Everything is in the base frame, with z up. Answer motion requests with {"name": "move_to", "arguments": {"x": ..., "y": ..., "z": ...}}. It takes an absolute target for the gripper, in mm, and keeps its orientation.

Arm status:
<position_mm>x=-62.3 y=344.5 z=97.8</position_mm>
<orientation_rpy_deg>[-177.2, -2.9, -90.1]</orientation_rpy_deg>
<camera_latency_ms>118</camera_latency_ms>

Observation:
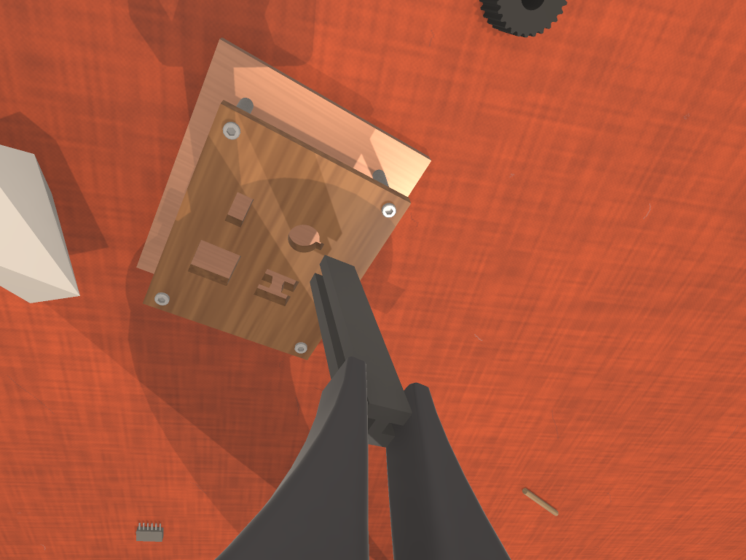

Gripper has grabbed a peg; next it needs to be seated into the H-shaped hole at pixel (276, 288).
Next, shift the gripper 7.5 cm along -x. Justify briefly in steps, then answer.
Now at x=-62.3 y=344.5 z=97.8
Move by x=-75.0 y=0.0 z=0.0
x: -62.3 - 75.0 = -137.3
y: 344.5 + 0.0 = 344.5
z: 97.8 + 0.0 = 97.8
So: {"name": "move_to", "arguments": {"x": -137.3, "y": 344.5, "z": 97.8}}
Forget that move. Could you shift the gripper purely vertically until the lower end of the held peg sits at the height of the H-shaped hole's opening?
{"name": "move_to", "arguments": {"x": -62.3, "y": 344.5, "z": 86.4}}
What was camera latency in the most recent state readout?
118 ms
